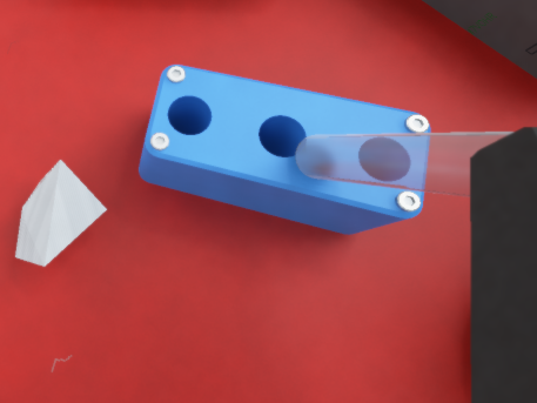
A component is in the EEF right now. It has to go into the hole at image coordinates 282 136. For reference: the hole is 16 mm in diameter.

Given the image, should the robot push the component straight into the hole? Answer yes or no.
No. Swing the component's tail end 10.6° to the left and 16.5° toward the top of the picture, pivoting on its leading end. Move the component 9 mm to the left and 9 mm toward the top of the picture. Then push it straight in.
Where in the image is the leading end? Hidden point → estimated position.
(315, 156)
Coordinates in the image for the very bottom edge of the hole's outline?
(286, 157)
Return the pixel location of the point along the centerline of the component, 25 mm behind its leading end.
(364, 159)
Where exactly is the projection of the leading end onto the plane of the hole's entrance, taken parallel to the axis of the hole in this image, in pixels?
(313, 158)
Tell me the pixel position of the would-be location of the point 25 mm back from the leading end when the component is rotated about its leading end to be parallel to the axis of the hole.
(344, 136)
